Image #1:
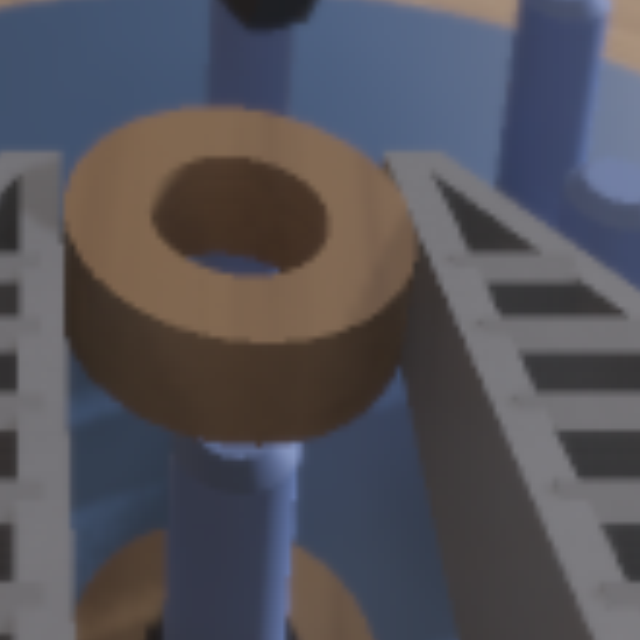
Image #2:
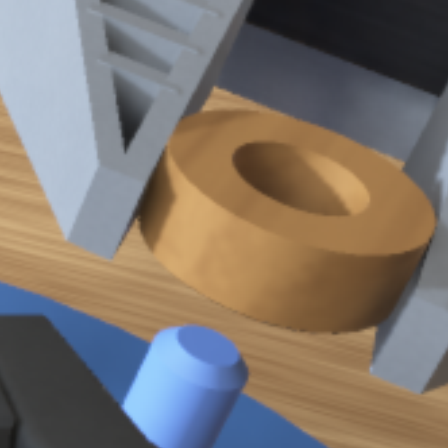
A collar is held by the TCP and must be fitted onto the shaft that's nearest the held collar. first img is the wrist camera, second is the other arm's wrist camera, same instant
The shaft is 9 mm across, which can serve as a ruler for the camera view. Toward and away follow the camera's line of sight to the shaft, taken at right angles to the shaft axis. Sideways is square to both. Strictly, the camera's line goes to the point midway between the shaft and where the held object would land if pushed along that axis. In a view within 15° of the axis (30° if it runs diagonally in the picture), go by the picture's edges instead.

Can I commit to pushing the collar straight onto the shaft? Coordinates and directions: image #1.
No. Tilt the collar's rear end 2° to the left, pivoting on its leading end. Then guide it straight on.
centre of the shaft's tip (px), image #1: [235, 424]
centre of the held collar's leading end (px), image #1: [228, 314]
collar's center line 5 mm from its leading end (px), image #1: [234, 255]
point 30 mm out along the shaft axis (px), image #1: [256, 65]
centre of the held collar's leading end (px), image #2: [264, 256]
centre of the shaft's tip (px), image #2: [207, 345]
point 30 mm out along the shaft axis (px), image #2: [344, 70]
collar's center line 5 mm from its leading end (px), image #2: [285, 210]
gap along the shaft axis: 10.5 mm
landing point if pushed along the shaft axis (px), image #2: [219, 346]
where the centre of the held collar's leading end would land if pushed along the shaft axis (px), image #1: [222, 433]
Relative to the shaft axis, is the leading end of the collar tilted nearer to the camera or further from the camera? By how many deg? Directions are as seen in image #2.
0°
